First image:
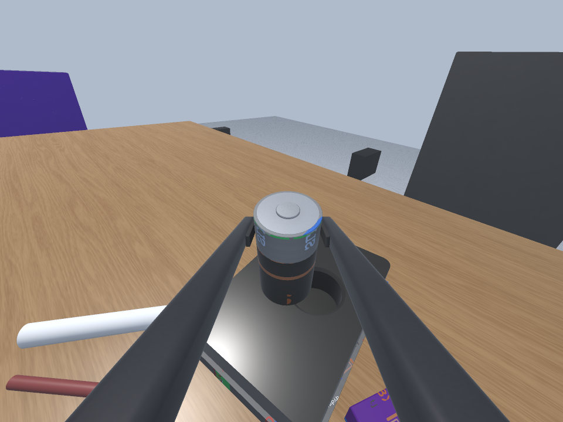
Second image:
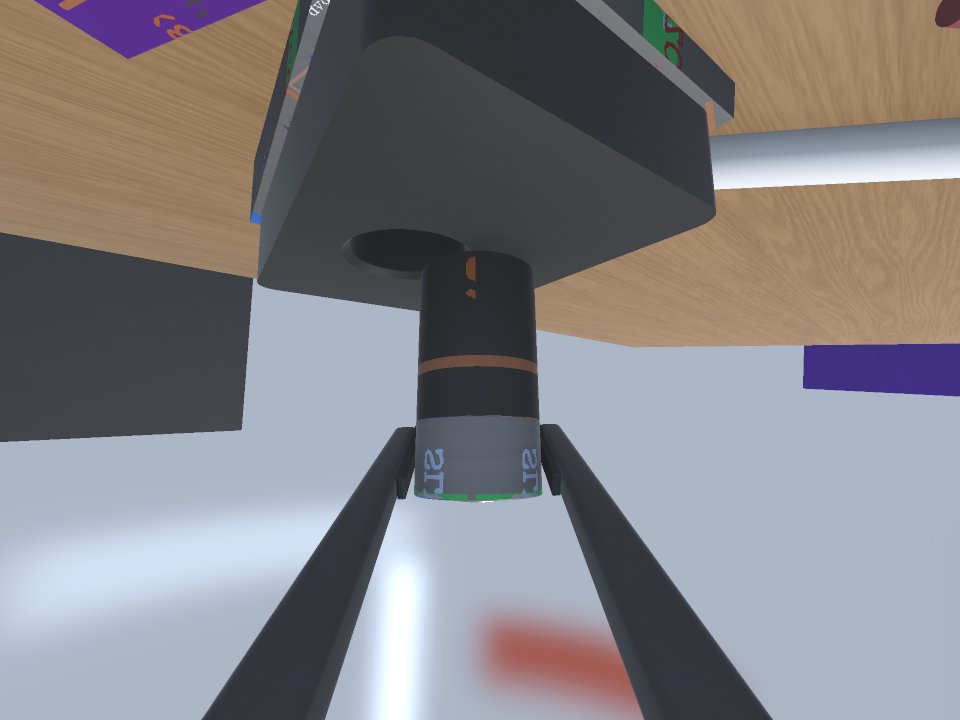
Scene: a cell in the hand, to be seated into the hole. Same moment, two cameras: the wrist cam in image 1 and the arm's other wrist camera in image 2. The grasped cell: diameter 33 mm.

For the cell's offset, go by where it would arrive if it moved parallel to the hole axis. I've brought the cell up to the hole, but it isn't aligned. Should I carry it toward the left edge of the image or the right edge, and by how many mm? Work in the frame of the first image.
The right edge, 19.9 mm
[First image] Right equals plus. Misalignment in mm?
-19.9 mm
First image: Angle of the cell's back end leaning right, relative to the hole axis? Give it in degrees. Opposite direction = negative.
1
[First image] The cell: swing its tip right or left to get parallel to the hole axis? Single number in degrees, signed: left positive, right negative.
-1
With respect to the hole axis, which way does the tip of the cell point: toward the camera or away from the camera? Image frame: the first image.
away
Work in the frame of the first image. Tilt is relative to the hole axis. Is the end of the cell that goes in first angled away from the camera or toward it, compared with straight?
away
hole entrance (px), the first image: (316, 289)
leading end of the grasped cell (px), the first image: (286, 281)
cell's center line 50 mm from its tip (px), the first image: (287, 227)
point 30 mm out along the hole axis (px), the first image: (320, 257)
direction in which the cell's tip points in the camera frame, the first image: [0.00, 0.75, 0.67]
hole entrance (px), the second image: (409, 258)
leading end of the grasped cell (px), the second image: (477, 276)
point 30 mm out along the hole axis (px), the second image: (408, 360)
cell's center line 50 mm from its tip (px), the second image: (478, 451)
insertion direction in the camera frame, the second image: [-0.01, -0.99, 0.13]
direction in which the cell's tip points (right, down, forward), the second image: [0.00, -0.97, 0.23]
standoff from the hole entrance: 5.3 mm
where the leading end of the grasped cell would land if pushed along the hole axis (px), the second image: (477, 259)
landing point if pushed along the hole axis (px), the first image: (286, 286)
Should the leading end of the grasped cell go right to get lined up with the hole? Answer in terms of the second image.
no
